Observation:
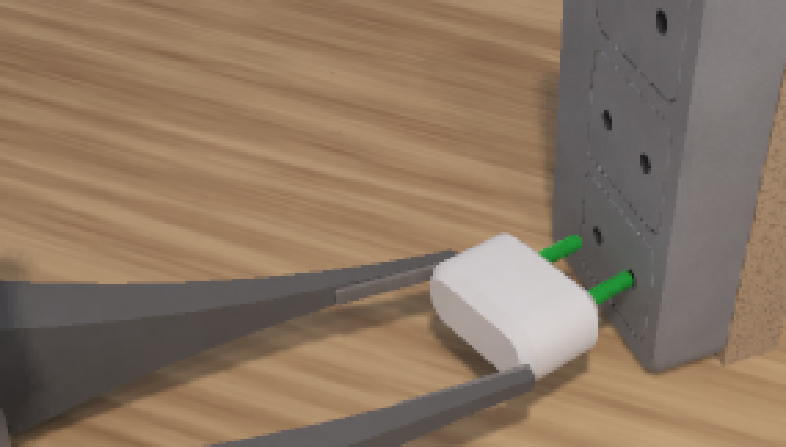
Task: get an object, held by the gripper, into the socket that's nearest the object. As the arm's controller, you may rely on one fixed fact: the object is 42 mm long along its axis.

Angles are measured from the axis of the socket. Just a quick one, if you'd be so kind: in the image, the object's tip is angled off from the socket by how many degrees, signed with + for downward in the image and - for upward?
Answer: -10°
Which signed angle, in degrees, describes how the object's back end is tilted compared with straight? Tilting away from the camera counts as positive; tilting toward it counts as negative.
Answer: -12°
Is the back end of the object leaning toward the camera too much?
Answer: Yes
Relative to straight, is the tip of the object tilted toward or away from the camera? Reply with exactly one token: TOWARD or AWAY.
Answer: AWAY
